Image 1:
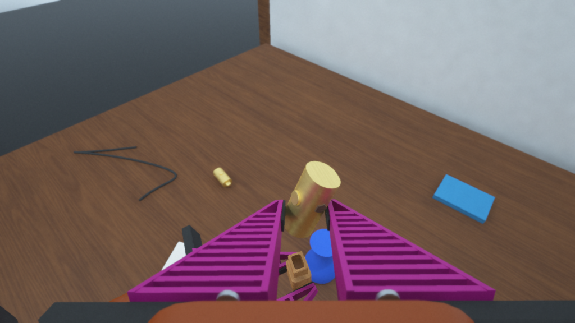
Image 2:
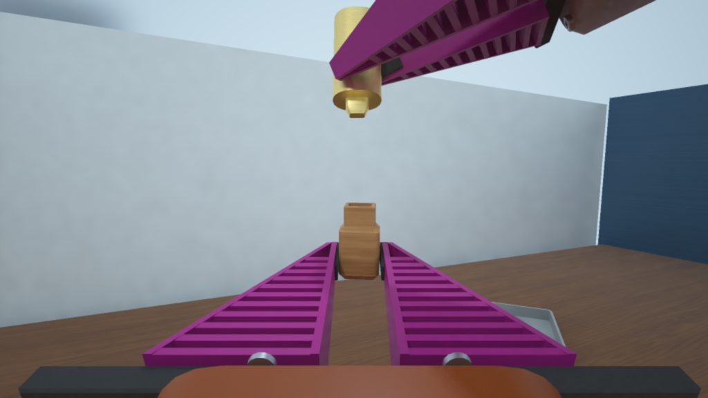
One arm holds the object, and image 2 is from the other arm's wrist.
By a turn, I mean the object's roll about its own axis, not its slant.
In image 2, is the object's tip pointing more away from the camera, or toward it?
Toward
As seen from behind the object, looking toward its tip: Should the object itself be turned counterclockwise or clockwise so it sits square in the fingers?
Clockwise
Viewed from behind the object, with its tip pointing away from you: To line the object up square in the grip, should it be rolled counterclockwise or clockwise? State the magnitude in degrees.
Clockwise, 24°
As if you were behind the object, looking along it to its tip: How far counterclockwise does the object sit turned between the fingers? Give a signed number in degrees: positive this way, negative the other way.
24
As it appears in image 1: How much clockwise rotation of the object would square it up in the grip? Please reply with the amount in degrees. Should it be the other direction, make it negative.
24
